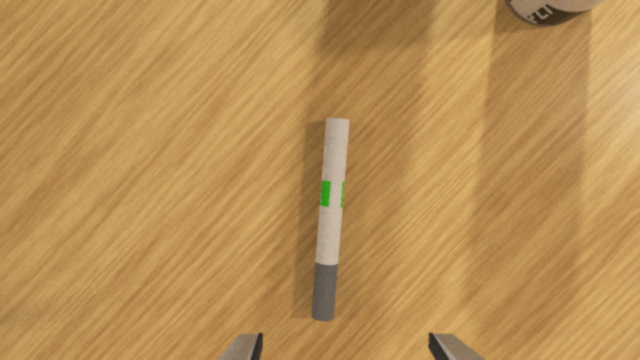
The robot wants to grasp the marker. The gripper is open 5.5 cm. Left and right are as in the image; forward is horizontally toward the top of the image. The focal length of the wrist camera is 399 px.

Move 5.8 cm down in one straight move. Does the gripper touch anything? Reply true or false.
false

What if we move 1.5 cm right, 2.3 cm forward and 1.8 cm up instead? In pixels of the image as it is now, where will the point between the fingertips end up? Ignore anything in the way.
[403, 291]

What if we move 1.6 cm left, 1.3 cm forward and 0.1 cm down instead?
[297, 302]

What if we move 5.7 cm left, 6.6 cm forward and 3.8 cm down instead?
[201, 144]

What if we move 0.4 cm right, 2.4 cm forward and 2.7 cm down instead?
[351, 250]

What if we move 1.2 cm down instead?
[343, 324]

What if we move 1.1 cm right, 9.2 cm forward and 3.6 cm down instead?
[365, 78]

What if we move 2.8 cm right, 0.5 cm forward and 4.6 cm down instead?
[399, 279]
